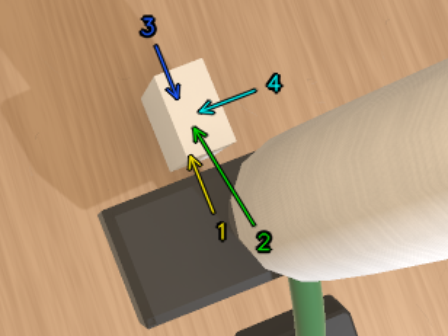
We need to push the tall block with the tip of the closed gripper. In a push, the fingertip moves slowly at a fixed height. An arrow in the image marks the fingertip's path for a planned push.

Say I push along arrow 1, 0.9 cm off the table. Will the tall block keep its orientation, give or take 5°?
Yes.
